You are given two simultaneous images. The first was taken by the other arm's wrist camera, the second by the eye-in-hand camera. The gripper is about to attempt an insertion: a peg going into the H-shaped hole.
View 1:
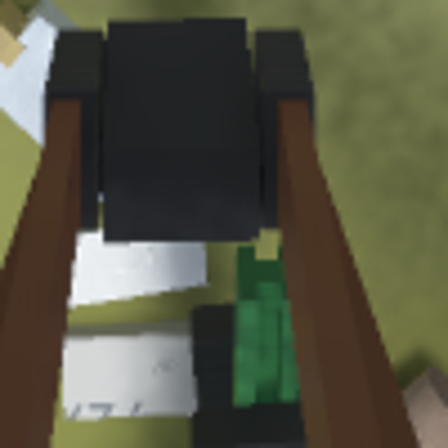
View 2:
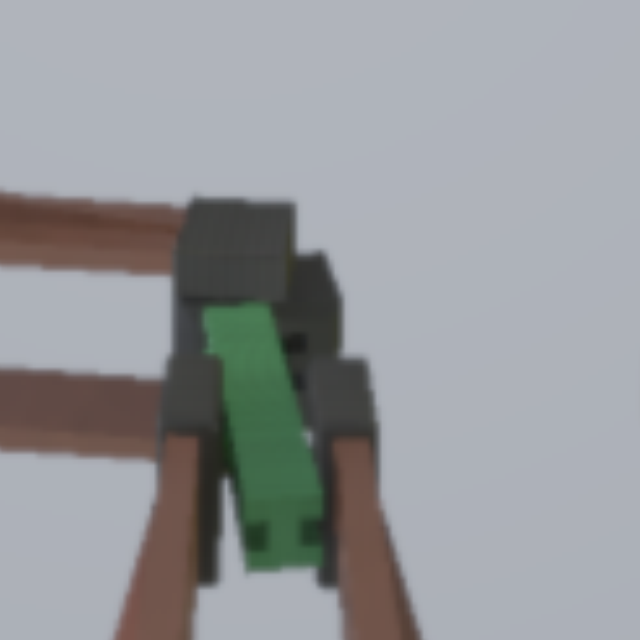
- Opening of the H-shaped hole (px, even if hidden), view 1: (190, 166)
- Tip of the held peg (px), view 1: (268, 271)
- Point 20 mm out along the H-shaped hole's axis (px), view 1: (188, 282)
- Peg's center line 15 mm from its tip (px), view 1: (266, 358)
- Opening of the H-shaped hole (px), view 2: (276, 363)
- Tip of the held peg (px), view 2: (236, 335)
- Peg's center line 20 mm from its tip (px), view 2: (258, 427)
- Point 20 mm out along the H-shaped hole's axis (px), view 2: (300, 452)
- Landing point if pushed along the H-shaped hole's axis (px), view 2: (227, 295)
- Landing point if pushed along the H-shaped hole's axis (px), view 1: (270, 209)
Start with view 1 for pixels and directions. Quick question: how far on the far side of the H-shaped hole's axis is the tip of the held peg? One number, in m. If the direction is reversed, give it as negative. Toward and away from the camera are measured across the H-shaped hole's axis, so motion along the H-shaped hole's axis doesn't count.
-0.0063
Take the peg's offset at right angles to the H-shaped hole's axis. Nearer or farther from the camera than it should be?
nearer
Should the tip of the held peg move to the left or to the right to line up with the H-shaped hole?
Left
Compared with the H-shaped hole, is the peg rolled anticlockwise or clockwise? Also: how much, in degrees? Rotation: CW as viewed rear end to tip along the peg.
1° anticlockwise
